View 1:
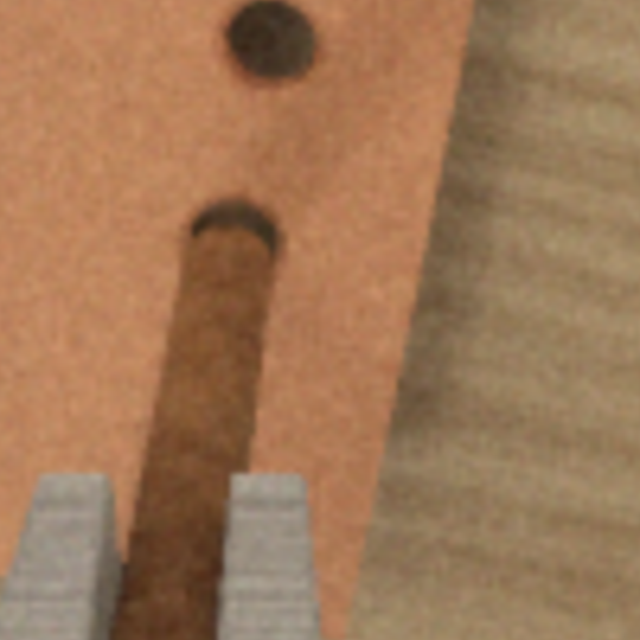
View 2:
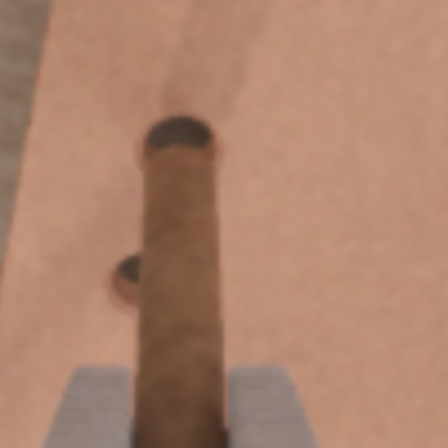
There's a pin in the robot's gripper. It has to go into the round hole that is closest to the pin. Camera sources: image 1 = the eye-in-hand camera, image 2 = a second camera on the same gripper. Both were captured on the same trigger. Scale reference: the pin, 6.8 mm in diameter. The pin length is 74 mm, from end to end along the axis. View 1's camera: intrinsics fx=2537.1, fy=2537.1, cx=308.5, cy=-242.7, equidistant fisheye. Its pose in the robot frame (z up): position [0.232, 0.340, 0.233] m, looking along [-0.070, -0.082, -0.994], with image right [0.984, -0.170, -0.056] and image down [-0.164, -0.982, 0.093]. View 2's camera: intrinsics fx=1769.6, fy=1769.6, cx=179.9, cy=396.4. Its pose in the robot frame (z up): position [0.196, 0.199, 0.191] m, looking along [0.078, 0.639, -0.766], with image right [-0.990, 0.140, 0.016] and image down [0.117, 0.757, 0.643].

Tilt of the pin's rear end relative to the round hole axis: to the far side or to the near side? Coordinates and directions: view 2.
near side
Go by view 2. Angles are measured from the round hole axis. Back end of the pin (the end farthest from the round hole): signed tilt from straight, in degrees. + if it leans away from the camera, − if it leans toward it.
-8°
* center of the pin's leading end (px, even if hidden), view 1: (228, 263)
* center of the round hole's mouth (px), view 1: (232, 248)
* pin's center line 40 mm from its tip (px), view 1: (185, 540)
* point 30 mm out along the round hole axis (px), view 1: (193, 378)
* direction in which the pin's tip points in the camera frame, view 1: [0.04, -0.23, 0.97]
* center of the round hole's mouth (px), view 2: (180, 152)
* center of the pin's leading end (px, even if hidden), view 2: (180, 176)
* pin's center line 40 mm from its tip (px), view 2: (180, 404)
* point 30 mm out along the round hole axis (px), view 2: (185, 349)
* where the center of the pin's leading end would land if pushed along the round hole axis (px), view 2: (179, 152)
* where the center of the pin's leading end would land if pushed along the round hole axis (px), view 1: (232, 248)
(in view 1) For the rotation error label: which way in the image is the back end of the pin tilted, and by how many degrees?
Right, 3°
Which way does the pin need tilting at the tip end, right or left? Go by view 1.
Right
